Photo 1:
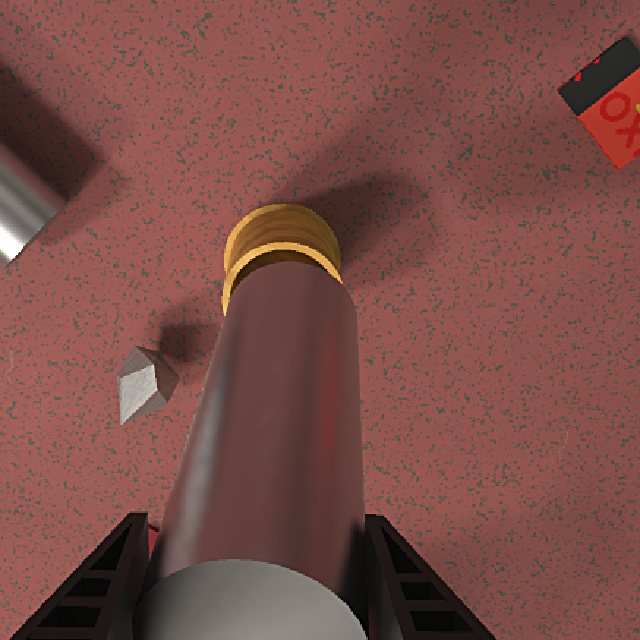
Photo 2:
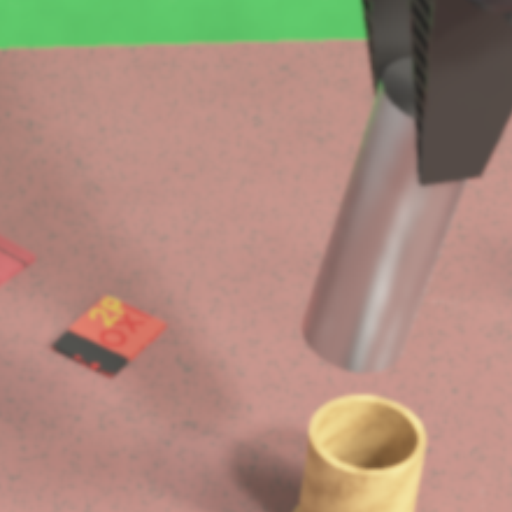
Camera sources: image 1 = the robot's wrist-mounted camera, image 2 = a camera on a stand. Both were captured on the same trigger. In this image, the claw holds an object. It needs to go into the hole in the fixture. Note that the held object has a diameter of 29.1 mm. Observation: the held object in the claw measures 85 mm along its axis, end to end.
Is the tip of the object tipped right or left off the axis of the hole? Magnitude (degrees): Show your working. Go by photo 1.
Tip at (291, 321)
50 mm back along its center line: (272, 466)
If it were straight, that would be at (297, 434)
The difference has a component of 26.9 px left
At about 6.24 px/mm, that's 26.9 / 6.24 = 4.3 mm
Its rear end leans asin(4.3 / 50) = 5° that way, so its tip points right
Answer: right, 5°
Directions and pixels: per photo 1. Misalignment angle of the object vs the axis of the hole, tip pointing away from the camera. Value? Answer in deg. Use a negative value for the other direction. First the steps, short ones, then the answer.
If it were straight, the object would be seen about 21° from end-on
It's seen about 28° from end-on
Its rear end leans 28 - 21 = 7° away from the camera, so its tip points towards the camera
Answer: -7
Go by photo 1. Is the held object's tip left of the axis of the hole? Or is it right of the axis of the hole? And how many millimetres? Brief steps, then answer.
Tip at (291, 321), hole at (283, 301)
Gap along the axis ≈ 37.9 mm
Pushed straight in, it lands at (288, 271)
Its miss has a component of 6.5 px right
Scale that way ≈ 3.7 px/mm
Offset = 6.5 / 3.7 = 1.8 mm
Answer: right, 1.8 mm
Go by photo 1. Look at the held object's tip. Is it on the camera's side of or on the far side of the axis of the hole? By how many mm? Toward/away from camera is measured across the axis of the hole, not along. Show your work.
Photo 1: tip at (291, 321), hole at (283, 301)
Photo 2: tip at (352, 335), hole at (367, 434)
Let g be the gap along the axis, d the offset away from photo 1's camera, and s the offset to the right in photo 1
s ≈ 1.8 mm
In photo 1 it looks 4.6 mm out along the axis: 0.33 g + 0.94 d - 0.01 s = 4.6
In photo 2 it looks 26.3 mm out along the axis: 0.74 g + 0.32 d + 0.6 s = 26.3
Solving: g = 37.7 mm, d = -8.3 mm
Answer: camera's side, 8.3 mm
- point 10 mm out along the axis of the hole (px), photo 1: (283, 314)
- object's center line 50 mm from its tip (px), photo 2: (401, 198)
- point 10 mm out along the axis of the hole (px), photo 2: (371, 409)
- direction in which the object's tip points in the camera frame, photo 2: [-0.19, 0.69, 0.70]
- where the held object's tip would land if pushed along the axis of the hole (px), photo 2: (338, 435)
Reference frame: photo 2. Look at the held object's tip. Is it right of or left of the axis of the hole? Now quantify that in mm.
left, 8.3 mm
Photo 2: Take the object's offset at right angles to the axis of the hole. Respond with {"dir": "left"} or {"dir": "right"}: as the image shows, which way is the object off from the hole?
{"dir": "left"}
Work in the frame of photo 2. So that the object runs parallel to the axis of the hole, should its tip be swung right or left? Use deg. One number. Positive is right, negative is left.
8
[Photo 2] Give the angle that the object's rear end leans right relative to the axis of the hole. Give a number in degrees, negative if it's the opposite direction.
8
